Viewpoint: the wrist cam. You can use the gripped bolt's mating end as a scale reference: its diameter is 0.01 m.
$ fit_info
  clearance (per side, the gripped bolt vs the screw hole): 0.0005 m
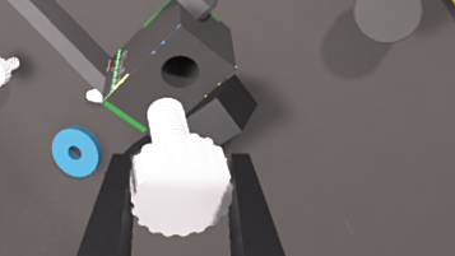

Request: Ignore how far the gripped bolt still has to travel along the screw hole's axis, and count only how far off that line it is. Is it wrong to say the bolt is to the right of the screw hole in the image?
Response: Yes
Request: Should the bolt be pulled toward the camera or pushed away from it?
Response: pulled
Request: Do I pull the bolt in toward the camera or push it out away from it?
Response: Pull it in toward the camera, 5.0 mm.
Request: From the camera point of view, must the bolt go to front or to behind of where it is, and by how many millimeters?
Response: To front, 5.0 mm
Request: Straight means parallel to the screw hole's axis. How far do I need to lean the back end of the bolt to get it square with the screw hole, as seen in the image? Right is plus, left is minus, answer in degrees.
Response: -8.6°
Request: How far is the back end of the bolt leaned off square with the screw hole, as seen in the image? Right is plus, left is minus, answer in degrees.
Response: 8.6°
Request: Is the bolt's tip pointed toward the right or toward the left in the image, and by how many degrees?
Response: Toward the left, 8.6°
